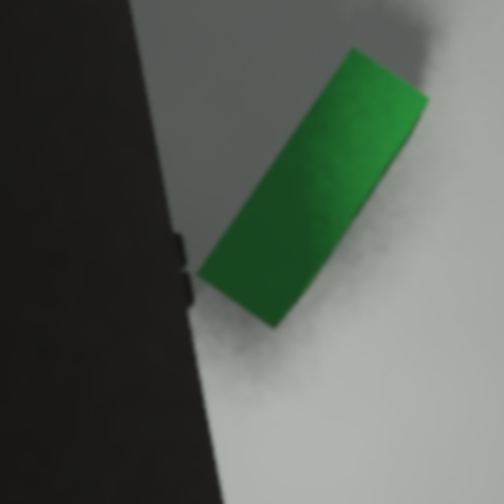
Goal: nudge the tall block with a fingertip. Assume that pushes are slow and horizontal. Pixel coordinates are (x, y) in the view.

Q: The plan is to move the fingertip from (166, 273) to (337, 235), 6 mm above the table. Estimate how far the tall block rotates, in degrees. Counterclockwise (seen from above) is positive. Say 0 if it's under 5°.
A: 29
